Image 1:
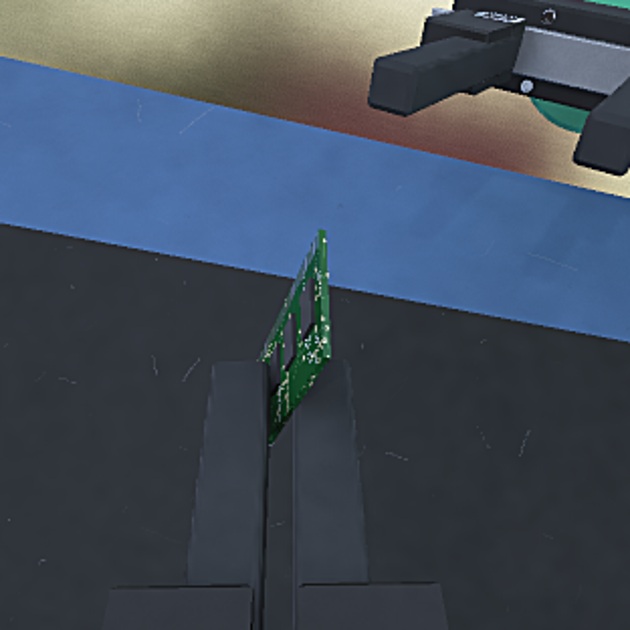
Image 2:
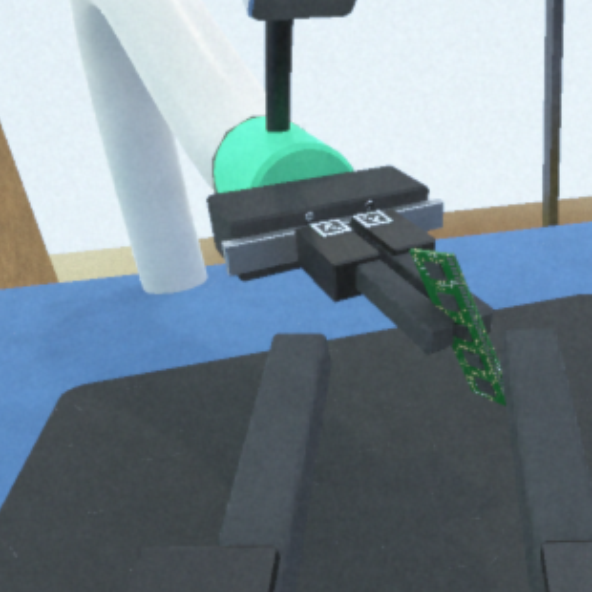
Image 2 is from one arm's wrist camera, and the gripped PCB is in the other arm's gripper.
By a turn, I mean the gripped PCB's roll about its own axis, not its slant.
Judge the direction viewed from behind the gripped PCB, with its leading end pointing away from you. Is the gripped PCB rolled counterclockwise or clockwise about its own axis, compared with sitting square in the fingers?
clockwise
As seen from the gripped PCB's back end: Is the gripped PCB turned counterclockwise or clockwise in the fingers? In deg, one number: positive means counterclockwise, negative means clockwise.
-17
